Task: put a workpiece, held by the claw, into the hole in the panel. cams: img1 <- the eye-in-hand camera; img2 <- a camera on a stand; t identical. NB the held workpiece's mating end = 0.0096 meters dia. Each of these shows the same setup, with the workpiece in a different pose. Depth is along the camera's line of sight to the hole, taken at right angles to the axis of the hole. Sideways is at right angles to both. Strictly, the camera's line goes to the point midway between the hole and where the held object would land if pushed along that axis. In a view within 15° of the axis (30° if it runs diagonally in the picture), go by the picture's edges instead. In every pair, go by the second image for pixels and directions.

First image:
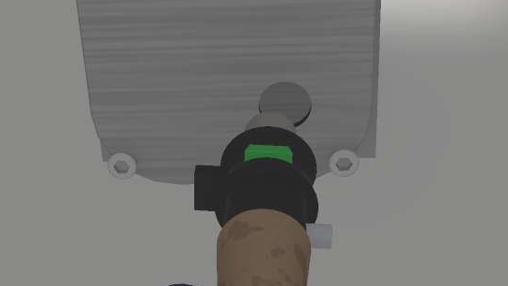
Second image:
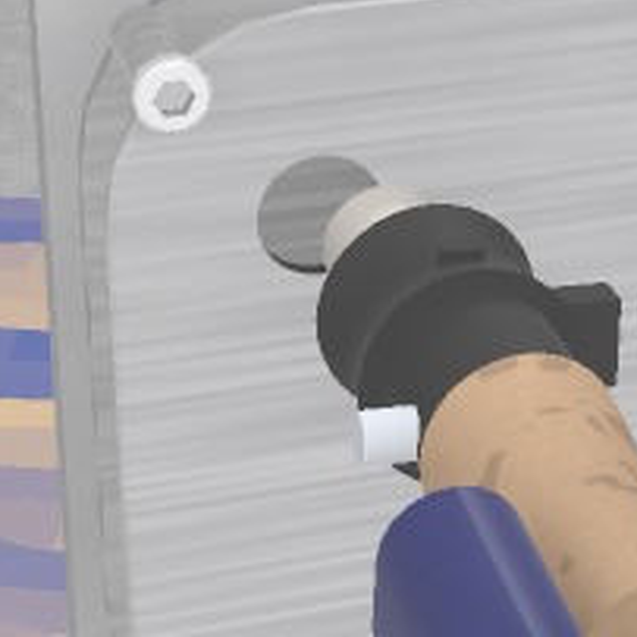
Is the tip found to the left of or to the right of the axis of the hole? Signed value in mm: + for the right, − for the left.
3.0
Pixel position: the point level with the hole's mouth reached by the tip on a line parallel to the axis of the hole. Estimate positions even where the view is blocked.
[353, 196]
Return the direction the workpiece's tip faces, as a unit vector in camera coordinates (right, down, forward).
[-0.38, -0.27, 0.88]
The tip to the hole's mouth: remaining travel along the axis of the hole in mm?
9.4 mm

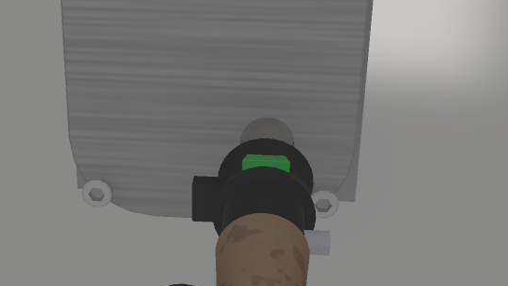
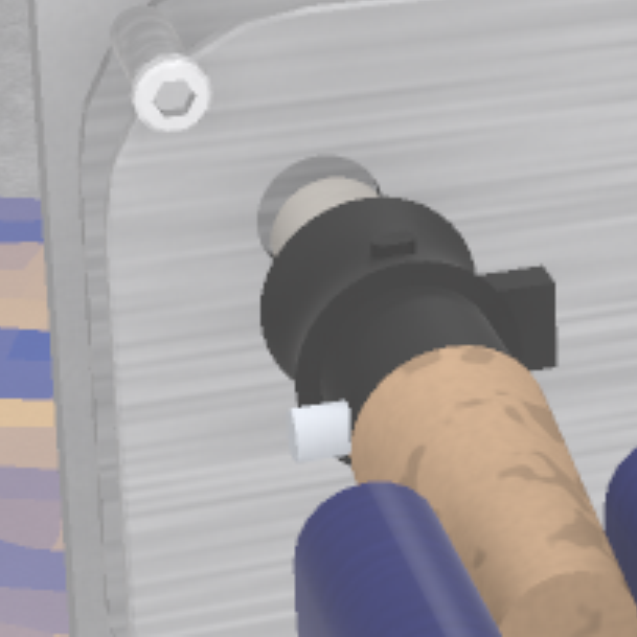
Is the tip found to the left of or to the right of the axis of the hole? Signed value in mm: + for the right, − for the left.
0.0
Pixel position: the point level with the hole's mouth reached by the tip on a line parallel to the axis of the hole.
[320, 215]
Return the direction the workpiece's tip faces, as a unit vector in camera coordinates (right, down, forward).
[-0.36, -0.28, 0.89]
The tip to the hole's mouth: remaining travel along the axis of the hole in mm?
3.4 mm

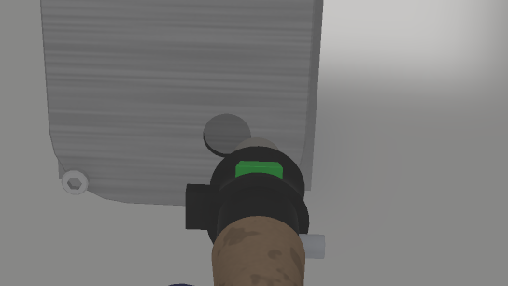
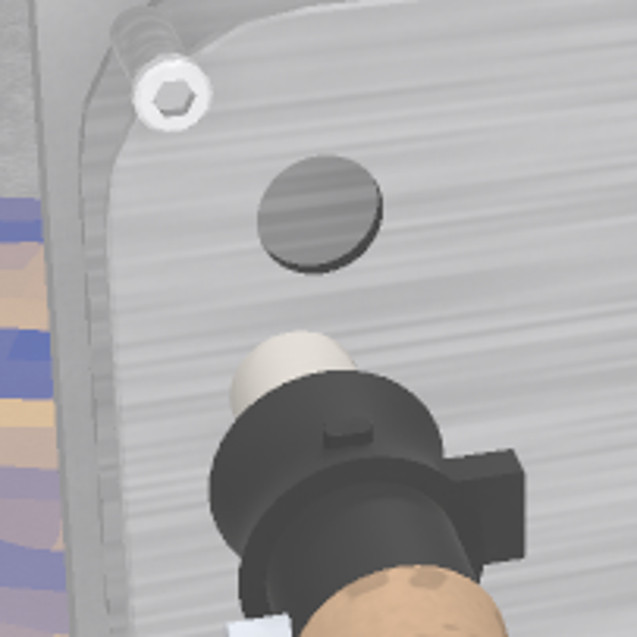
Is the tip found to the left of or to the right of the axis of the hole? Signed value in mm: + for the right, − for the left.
-7.9
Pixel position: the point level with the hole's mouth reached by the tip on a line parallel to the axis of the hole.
[239, 277]
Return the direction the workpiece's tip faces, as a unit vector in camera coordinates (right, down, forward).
[-0.33, -0.33, 0.89]
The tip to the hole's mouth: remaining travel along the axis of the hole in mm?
20.4 mm

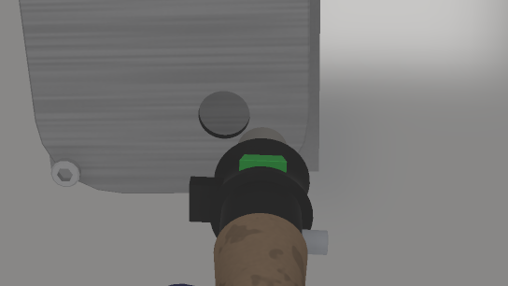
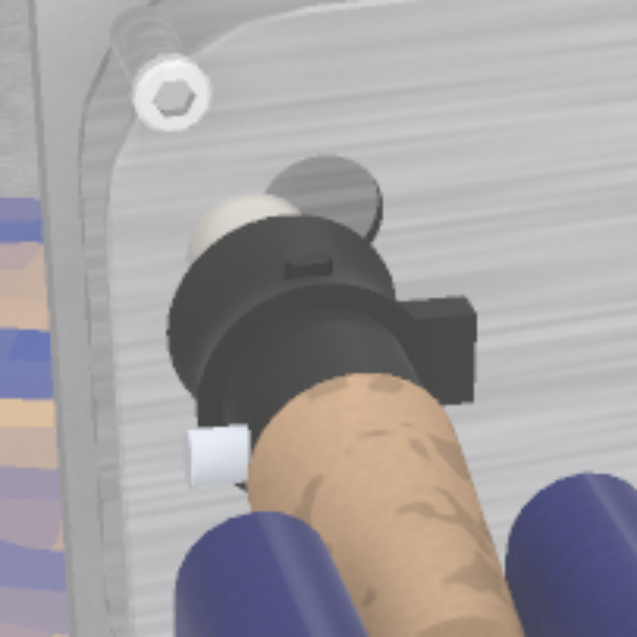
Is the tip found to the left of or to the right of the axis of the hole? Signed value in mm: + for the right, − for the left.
-6.1
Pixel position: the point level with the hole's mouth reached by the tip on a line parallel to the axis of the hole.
[222, 197]
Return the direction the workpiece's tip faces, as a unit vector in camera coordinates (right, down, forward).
[-0.35, -0.29, 0.89]
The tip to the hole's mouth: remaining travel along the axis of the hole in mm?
10.6 mm

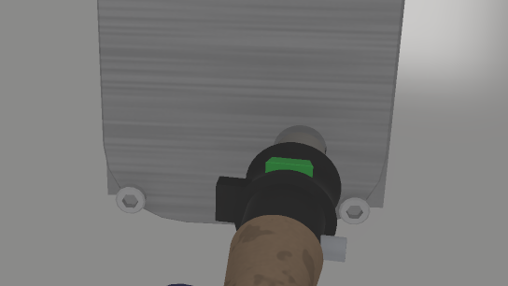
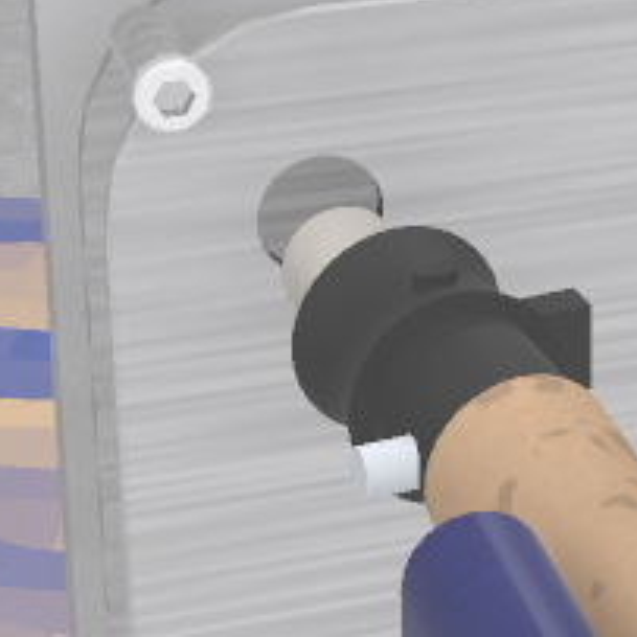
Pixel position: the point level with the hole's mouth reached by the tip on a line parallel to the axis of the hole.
[321, 232]
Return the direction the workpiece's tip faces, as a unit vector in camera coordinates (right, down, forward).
[-0.47, -0.28, 0.84]
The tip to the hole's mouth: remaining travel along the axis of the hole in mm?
5.7 mm

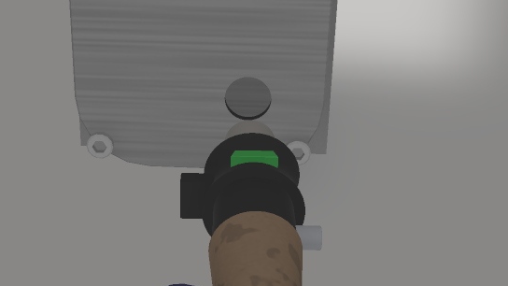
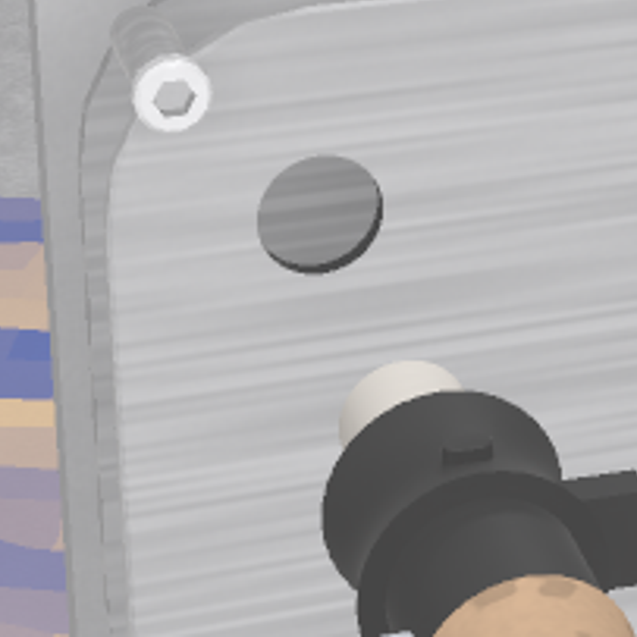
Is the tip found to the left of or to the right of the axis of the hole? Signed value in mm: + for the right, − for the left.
-2.2
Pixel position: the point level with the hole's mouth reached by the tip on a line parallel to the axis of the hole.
[312, 255]
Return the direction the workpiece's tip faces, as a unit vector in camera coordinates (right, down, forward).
[-0.33, -0.27, 0.91]
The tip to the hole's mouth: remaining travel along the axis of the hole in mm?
30.1 mm
